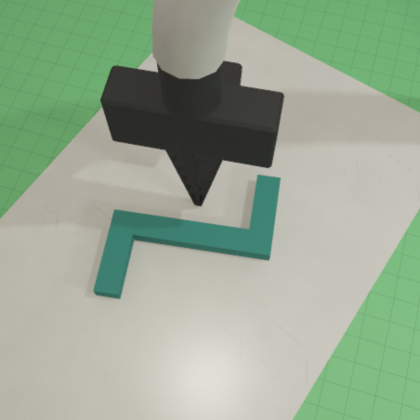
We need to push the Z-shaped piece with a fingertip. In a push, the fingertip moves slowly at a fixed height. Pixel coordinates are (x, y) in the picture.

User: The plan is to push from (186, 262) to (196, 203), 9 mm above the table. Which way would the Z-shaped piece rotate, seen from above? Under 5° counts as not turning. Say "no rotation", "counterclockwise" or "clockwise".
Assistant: no rotation
